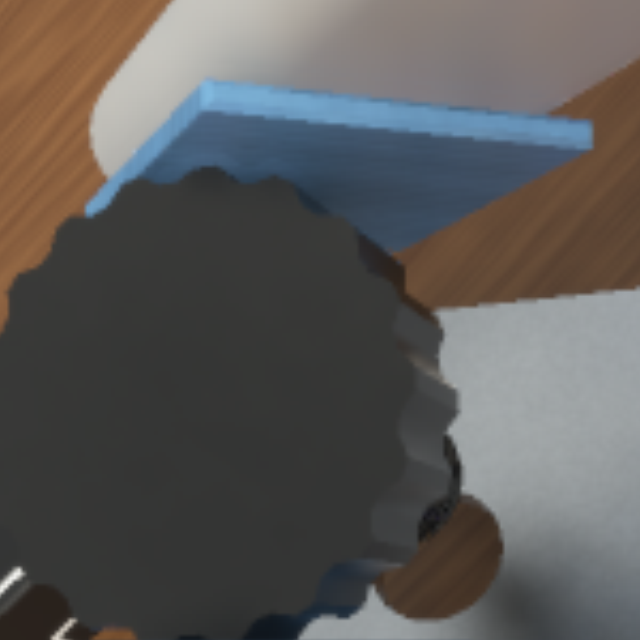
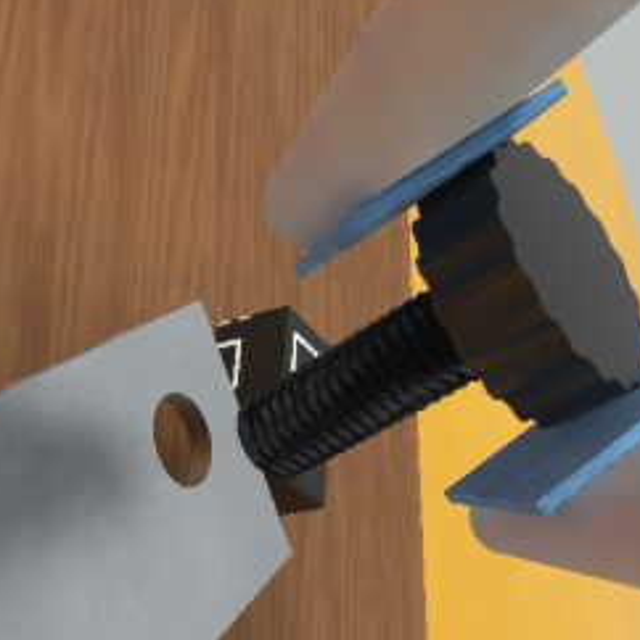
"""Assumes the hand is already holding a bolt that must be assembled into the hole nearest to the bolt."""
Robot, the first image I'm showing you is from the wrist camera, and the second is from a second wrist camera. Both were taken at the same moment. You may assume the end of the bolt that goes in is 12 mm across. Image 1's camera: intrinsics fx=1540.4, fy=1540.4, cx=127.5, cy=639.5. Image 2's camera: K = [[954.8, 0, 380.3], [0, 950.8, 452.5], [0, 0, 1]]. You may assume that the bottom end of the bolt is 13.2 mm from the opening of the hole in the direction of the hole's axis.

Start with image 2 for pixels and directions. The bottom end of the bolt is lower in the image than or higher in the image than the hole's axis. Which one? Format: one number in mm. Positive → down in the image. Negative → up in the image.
2
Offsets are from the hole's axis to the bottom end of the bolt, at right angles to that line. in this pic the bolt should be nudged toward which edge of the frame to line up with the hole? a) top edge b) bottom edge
a
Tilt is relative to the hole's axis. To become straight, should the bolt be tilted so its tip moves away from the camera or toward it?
It should be tilted so its tip moves toward the camera.
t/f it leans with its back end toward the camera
true
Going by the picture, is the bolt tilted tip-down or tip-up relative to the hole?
tip-down
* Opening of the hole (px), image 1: (434, 554)
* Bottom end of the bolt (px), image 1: (397, 480)
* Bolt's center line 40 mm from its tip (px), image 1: (219, 421)
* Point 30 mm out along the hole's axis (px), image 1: (299, 424)
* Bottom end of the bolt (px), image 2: (269, 440)
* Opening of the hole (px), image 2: (183, 439)
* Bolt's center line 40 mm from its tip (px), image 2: (526, 290)
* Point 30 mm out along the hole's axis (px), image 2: (386, 396)
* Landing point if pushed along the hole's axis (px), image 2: (184, 457)
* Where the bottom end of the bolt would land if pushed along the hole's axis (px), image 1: (449, 533)
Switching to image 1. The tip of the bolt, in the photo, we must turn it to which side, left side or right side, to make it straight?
right
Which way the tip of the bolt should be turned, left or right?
It should be turned to the right.
